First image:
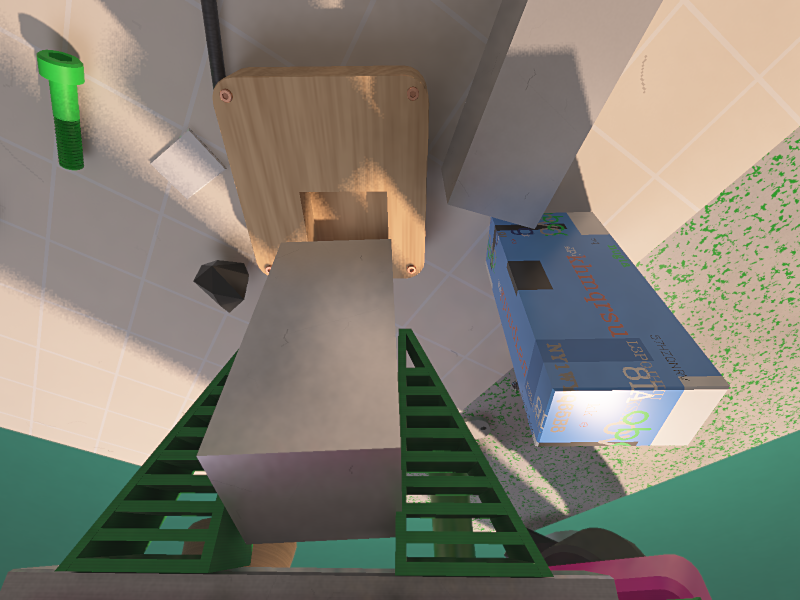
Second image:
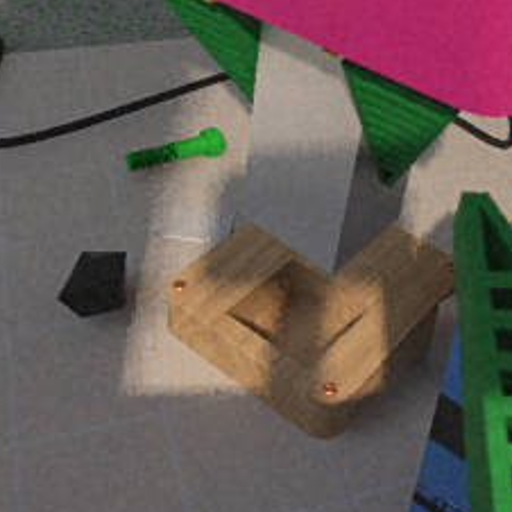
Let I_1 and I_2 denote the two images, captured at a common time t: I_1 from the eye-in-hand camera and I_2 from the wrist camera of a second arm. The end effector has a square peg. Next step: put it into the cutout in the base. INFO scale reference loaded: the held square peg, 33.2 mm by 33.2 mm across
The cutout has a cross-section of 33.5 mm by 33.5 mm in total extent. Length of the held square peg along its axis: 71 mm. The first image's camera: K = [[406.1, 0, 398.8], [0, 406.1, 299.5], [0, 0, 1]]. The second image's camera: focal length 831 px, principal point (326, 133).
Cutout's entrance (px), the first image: (347, 230)
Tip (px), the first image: (341, 285)
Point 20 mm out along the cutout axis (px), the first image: (340, 257)
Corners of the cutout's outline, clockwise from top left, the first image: (299, 191), (387, 191), (389, 265), (312, 265)
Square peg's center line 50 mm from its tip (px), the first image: (325, 411)
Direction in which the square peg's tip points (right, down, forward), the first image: [-0.04, -0.60, 0.80]
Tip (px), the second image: (321, 216)
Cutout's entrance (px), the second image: (299, 309)
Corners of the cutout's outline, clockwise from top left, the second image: (225, 312), (292, 258), (372, 307), (308, 369)
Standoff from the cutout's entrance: 40 mm
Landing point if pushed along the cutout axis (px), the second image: (310, 311)
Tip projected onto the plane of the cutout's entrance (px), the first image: (354, 226)
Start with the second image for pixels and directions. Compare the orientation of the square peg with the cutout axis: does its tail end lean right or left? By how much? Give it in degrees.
Right, 3°
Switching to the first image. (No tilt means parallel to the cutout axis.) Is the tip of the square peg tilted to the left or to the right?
The tip is tilted to the left.
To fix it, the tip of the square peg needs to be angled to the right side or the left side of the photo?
It needs to be angled to the right side.
